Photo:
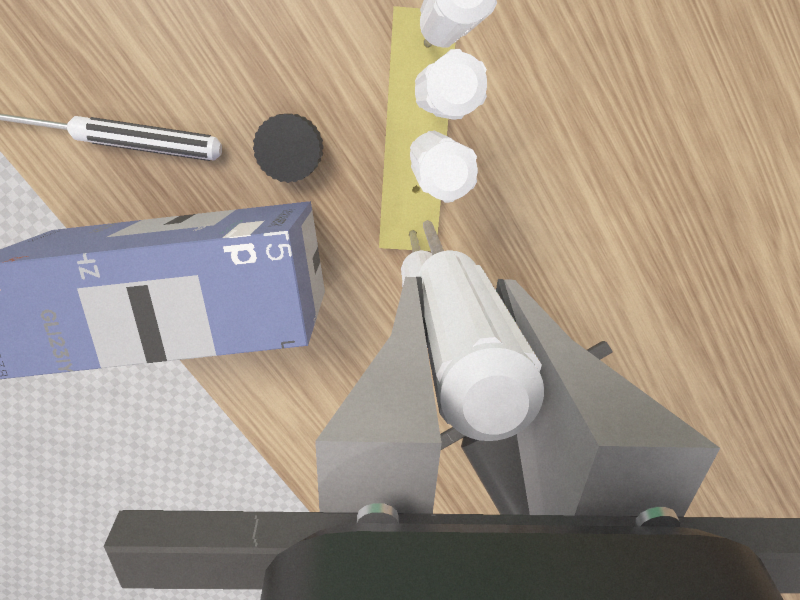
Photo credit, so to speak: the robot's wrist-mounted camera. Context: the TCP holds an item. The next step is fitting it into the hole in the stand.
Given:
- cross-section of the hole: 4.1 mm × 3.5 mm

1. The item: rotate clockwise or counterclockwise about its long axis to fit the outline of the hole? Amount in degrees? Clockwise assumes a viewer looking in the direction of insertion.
Unclear from this view: somewhere between 12° clockwise and 19° counterclockwise. A closer look or another angle would help.
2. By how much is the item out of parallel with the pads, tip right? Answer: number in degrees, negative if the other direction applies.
0
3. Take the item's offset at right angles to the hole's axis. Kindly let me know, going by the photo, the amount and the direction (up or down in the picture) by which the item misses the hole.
Down, 2.2 mm
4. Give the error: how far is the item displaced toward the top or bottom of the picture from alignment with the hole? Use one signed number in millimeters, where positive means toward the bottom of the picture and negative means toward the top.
+2.2 mm
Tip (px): [427, 224]
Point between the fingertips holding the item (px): [457, 294]
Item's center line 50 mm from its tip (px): [440, 258]
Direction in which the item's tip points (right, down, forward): [-0.03, -0.32, 0.95]
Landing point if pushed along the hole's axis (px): [415, 194]
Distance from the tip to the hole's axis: 2.2 mm
